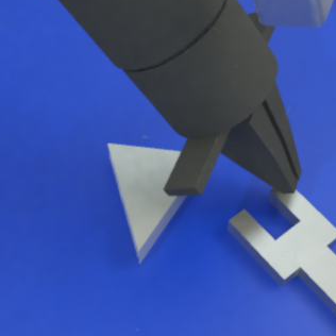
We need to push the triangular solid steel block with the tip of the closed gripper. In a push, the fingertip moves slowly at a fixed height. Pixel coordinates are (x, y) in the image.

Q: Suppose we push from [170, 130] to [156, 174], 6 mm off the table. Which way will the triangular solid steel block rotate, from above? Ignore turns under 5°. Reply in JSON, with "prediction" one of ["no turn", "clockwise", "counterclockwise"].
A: {"prediction": "no turn"}
